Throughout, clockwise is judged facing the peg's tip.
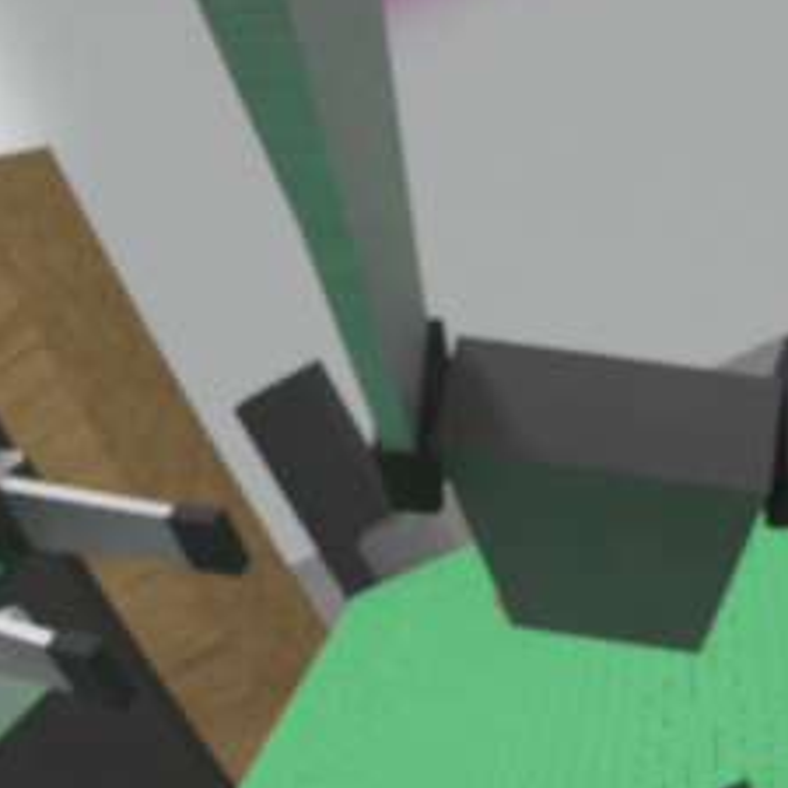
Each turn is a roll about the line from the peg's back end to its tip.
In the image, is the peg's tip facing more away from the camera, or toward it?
Away
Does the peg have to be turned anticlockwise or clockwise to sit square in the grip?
Clockwise
